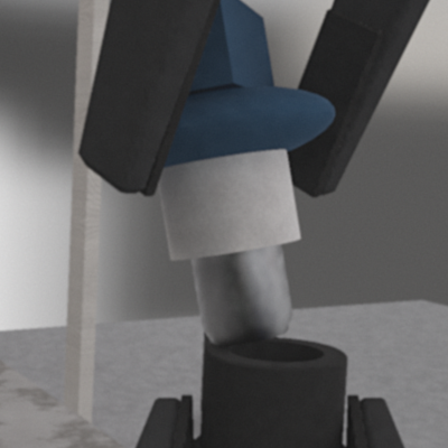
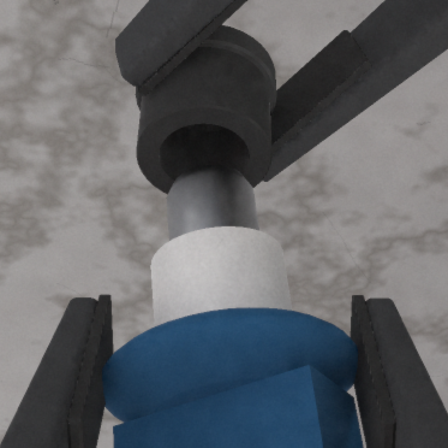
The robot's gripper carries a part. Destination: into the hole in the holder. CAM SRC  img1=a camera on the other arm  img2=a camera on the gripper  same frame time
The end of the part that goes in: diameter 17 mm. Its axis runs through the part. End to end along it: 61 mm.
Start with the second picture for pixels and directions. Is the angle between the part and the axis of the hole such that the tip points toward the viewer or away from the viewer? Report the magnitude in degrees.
11 degrees toward
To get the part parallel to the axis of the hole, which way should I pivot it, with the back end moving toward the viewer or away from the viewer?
toward
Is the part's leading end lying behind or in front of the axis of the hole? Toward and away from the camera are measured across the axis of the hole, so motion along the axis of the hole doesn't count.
behind
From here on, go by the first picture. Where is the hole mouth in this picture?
(276, 351)
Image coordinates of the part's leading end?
(250, 336)
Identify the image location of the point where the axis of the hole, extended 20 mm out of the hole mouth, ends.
(282, 242)
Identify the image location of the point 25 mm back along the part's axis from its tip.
(228, 204)
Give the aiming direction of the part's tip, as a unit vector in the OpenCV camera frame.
[0.16, 0.99, 0.01]
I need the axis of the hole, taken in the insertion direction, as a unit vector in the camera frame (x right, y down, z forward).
[-0.06, 1.00, 0.05]
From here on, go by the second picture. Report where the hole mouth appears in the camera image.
(204, 157)
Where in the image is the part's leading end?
(208, 184)
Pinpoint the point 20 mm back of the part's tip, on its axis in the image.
(219, 277)
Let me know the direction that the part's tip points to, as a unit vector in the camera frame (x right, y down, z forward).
[-0.10, -0.77, 0.63]
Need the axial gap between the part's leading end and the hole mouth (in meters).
0.0017
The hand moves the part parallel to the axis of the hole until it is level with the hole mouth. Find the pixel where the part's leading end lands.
(209, 178)
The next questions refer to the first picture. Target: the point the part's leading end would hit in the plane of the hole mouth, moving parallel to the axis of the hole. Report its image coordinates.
(249, 345)
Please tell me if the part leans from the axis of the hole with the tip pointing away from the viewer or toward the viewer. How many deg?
3 degrees toward
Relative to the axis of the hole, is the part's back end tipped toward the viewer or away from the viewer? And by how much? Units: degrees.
3 degrees away
